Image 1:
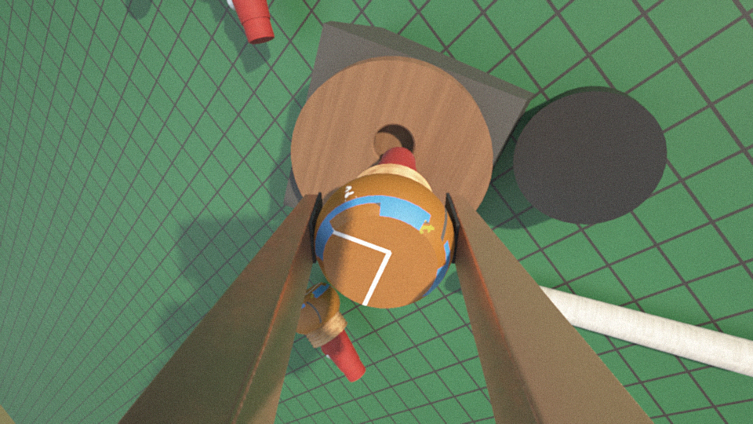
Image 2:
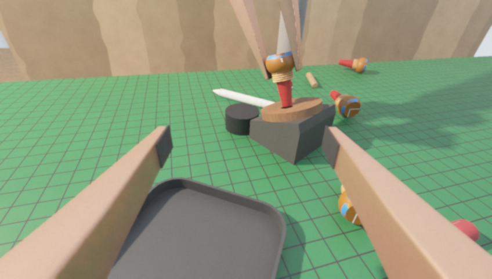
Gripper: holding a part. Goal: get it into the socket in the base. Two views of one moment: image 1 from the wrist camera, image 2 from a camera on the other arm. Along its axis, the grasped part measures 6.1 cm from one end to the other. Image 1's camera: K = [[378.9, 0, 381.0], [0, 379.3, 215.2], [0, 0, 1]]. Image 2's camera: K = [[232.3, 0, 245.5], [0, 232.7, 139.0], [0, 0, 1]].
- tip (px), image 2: [287, 105]
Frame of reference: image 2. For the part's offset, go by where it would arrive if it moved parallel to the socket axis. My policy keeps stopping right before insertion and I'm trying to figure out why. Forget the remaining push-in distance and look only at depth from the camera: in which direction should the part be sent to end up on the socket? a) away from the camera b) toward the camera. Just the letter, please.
b
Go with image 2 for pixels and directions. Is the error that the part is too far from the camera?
Yes
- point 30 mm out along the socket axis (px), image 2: [283, 81]
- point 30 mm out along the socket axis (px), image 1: [384, 180]
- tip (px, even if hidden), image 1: [398, 162]
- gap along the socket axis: 0.2 mm
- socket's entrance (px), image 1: [393, 145]
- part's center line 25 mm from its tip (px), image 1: [392, 193]
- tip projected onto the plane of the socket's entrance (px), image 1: [398, 162]
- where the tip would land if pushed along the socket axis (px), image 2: [287, 105]
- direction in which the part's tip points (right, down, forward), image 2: [0.21, 0.92, 0.32]
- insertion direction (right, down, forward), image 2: [0.21, 0.92, 0.32]
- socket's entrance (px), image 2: [287, 106]
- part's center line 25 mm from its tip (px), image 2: [284, 85]
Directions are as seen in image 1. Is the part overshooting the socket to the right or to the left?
right
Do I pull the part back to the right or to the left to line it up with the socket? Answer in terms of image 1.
left
